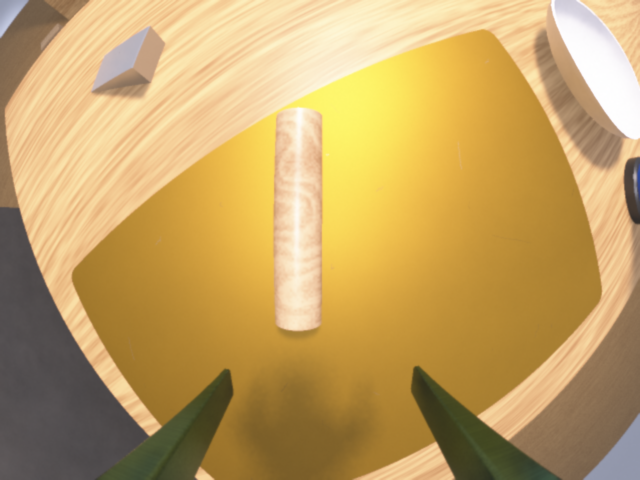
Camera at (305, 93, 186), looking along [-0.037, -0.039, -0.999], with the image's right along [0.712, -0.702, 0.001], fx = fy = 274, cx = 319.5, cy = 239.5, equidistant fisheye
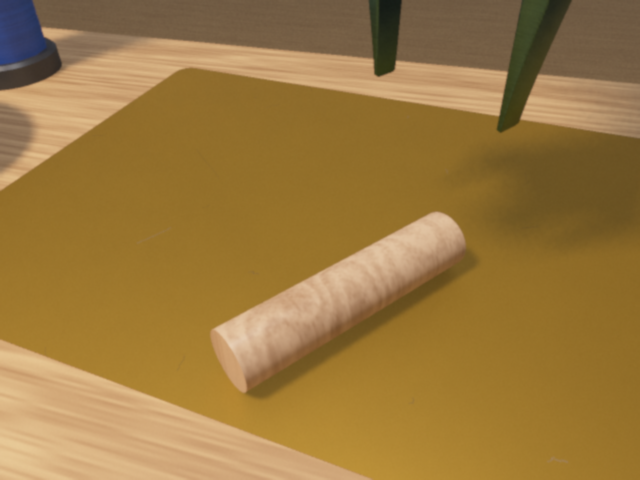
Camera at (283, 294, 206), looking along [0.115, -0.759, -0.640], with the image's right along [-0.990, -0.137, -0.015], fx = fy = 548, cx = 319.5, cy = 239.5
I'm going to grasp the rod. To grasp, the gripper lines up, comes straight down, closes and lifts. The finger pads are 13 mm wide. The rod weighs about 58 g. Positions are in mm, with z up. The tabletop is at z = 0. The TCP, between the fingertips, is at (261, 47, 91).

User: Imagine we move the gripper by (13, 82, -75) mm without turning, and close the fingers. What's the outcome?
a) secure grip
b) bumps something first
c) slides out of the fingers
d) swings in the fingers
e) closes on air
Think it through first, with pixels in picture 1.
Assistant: Open fingertips: (193, 219) and (302, 215)
Their height above the table: 16 mm
Way in: a finger hits the rod at (301, 206).
Answer: b

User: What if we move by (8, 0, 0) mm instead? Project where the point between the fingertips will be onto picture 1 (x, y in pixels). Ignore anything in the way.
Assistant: (336, 373)

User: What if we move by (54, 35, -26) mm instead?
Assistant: (353, 224)
